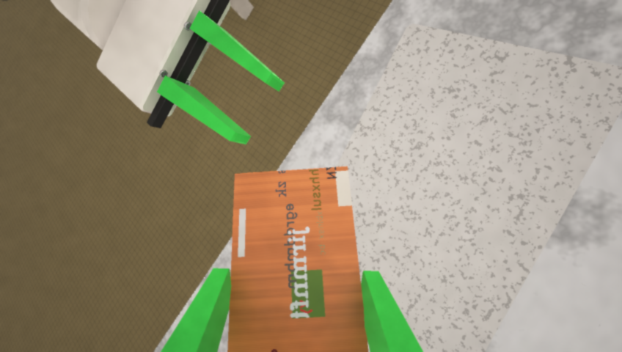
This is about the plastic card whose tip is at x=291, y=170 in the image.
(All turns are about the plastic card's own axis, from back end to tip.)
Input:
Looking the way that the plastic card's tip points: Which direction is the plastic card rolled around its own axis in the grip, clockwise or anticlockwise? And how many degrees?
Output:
5 degrees anticlockwise
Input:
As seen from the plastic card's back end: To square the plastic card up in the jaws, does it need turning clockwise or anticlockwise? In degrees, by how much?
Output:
5 degrees clockwise
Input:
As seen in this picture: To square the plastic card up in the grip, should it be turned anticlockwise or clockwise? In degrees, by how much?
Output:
5 degrees clockwise
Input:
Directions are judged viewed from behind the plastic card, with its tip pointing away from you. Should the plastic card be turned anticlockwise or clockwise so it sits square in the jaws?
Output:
clockwise
